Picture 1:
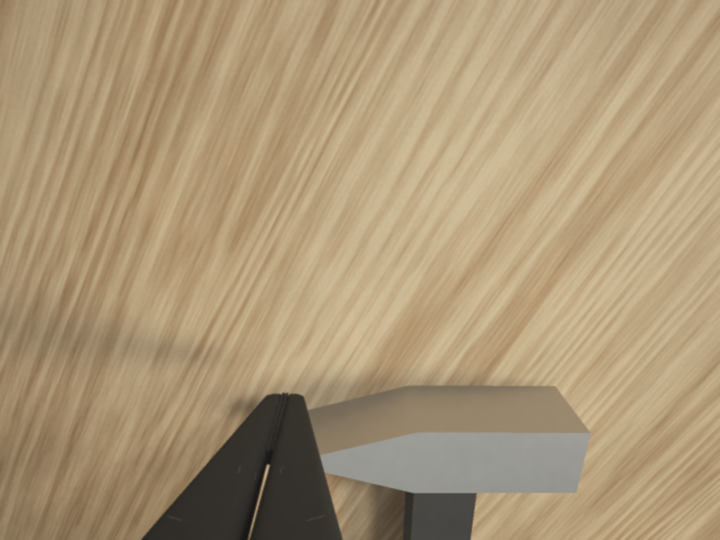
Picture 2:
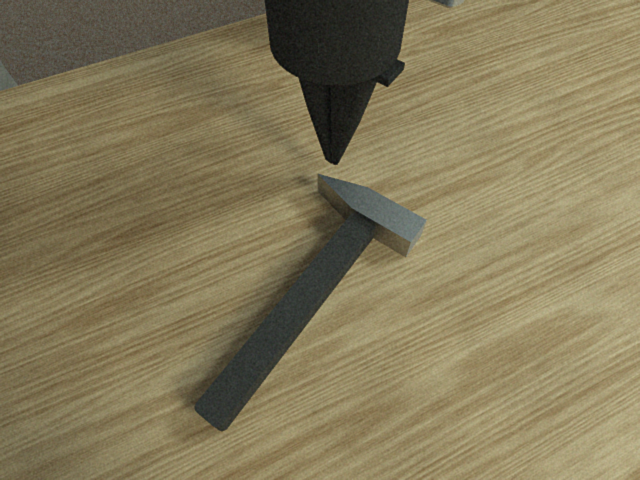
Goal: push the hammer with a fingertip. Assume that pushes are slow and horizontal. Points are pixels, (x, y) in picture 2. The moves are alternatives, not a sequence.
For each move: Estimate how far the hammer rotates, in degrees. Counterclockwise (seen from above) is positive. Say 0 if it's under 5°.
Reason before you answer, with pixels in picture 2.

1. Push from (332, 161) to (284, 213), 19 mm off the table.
Center of mass: (366, 225)
Looking along the push, its line passes 54 mm right of the center of mass.
Pushing on the right turns it counterclockwise.
Answer: 32

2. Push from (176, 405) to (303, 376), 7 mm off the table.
Center of mass: (366, 225)
Looking along the push, its line passes 100 mm right of the center of mass.
Pushing on the right turns it counterclockwise.
Answer: 22

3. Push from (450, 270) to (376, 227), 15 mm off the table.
Center of mass: (366, 225)
The line of the push goes through the center of mass.
That leaves almost no lever to turn it.
Answer: 0

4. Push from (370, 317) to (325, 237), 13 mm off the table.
Center of mass: (366, 225)
Looking along the push, its line passes 33 mm left of the center of mass.
Pushing on the left turns it clockwise.
Answer: -35

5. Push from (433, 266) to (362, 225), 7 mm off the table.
Center of mass: (366, 225)
Looking along the push, its line passes 1 mm right of the center of mass.
That leaves almost no lever to turn it.
Answer: 0
